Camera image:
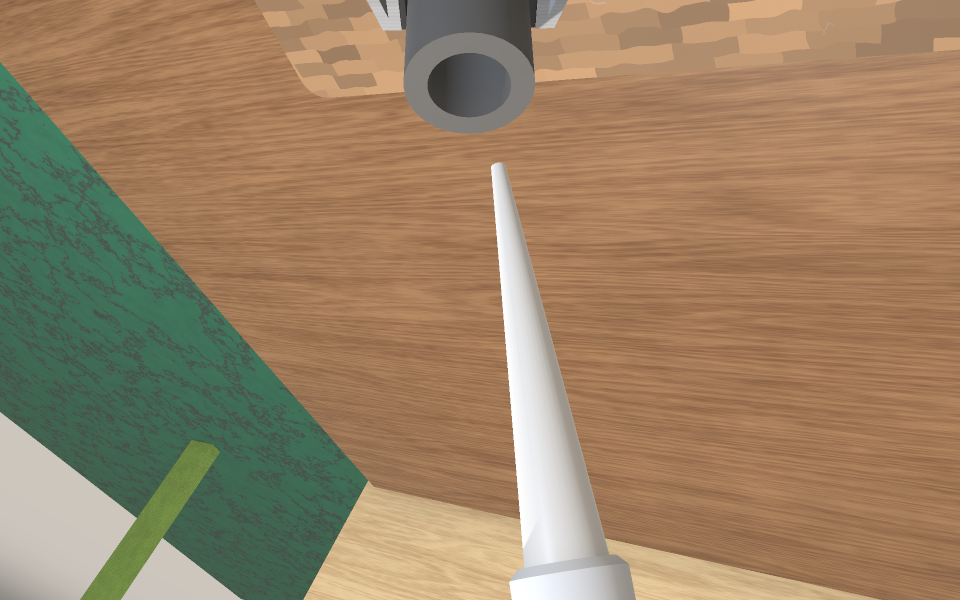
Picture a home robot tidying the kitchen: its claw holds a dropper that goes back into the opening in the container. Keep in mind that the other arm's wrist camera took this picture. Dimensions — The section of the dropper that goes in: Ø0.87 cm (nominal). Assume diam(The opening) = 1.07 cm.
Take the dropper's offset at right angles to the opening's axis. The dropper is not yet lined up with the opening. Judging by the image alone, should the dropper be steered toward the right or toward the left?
Toward the left
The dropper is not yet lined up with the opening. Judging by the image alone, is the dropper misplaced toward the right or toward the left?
Toward the right
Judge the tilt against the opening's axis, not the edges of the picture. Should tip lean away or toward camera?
away
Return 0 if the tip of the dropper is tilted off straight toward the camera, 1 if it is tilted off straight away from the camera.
0
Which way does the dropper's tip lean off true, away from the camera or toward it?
Toward
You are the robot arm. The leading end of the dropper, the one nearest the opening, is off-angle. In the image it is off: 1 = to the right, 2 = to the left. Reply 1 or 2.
2
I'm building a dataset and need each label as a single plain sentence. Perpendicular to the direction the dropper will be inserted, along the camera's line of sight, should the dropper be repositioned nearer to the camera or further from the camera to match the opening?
It should be repositioned nearer to the camera.
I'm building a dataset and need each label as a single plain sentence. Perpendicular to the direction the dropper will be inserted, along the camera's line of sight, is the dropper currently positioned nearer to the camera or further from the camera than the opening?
It is positioned further from the camera.
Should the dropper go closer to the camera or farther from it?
Closer
